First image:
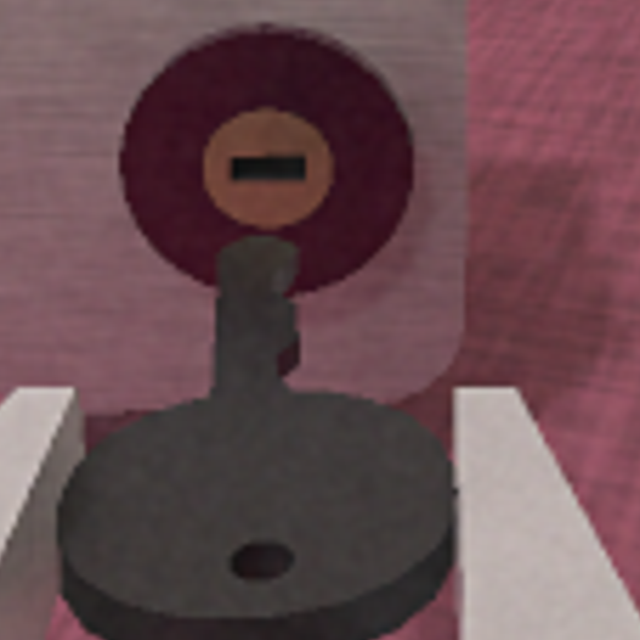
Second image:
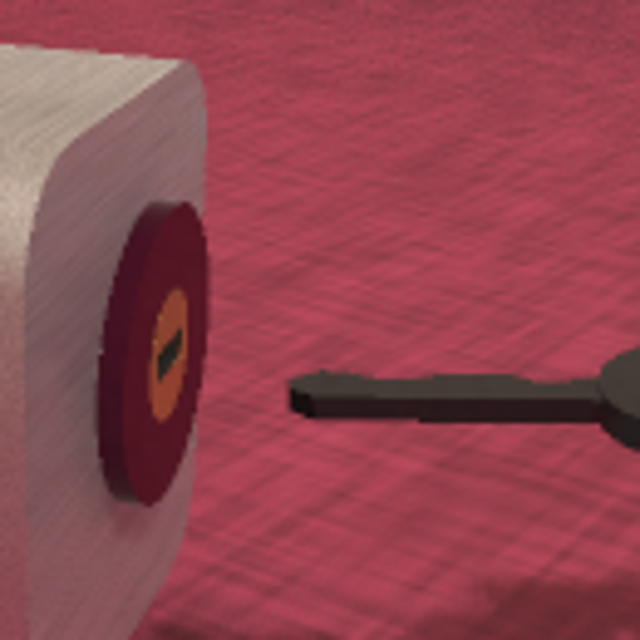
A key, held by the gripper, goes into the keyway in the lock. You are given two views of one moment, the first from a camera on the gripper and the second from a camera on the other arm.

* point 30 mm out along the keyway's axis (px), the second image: (465, 392)
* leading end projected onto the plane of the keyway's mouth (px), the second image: (169, 378)

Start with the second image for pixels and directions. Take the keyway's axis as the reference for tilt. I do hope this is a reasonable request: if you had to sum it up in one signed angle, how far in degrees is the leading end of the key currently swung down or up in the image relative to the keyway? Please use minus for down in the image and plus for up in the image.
-6°

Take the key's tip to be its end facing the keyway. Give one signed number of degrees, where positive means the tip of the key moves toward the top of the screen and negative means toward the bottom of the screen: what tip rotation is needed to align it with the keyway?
6
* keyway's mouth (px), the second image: (169, 354)
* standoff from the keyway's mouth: 12.4 mm

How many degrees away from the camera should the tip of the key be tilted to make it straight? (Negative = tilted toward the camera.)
3°
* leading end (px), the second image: (288, 394)
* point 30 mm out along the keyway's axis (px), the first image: (241, 322)
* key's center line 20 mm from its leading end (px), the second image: (489, 396)
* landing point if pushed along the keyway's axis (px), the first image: (269, 191)
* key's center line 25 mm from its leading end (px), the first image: (260, 374)
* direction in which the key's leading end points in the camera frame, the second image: [-1.00, -0.01, 0.06]

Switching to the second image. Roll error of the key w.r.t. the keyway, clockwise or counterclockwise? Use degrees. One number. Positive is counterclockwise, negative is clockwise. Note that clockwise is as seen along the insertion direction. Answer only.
0
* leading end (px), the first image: (259, 248)
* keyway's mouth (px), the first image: (267, 169)
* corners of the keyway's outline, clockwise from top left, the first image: (228, 156), (306, 154), (307, 181), (229, 183)

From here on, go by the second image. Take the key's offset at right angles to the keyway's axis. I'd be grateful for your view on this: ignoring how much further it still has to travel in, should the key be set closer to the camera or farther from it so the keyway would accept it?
closer

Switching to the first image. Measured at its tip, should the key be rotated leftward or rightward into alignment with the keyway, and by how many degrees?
Rightward, 4°
